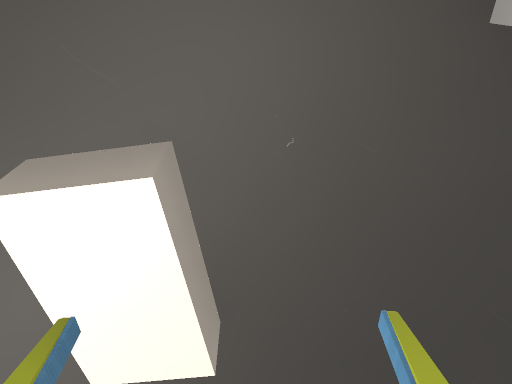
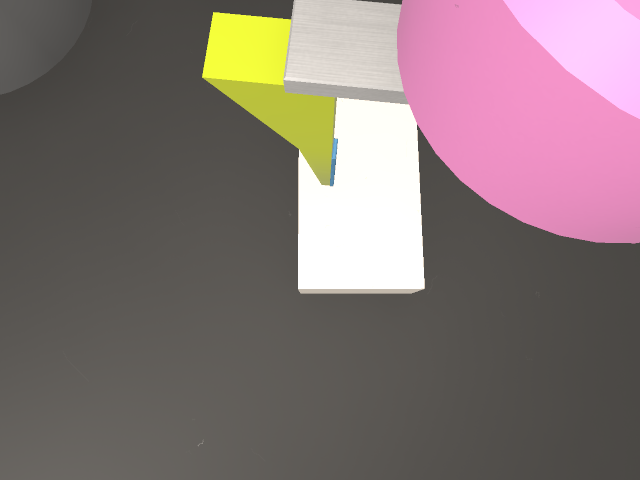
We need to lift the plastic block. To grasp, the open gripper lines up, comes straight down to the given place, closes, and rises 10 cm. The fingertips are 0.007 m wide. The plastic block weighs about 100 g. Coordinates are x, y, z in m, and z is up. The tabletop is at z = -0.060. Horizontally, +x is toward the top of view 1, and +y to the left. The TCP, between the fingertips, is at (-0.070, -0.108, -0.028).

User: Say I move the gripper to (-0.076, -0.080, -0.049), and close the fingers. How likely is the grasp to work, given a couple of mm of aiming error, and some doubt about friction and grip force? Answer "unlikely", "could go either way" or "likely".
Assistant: likely

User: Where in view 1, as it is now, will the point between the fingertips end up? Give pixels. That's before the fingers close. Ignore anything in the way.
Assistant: (159, 286)

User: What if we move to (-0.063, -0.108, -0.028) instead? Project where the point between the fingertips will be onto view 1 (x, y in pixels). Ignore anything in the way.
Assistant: (227, 306)
